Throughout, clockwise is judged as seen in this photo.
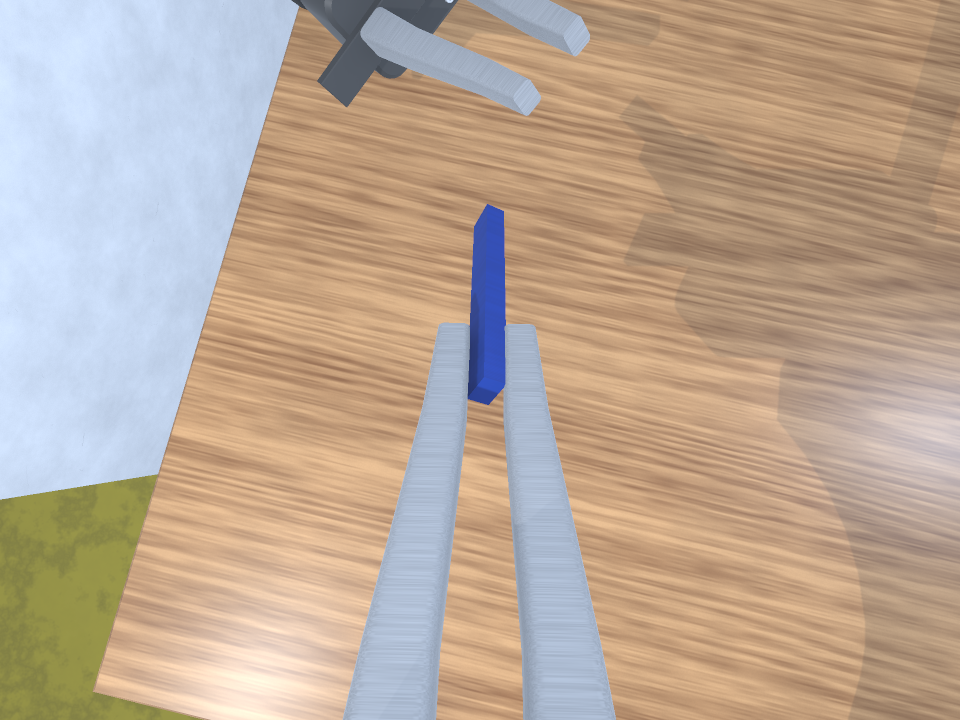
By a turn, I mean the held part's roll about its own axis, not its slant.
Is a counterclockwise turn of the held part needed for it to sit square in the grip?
yes
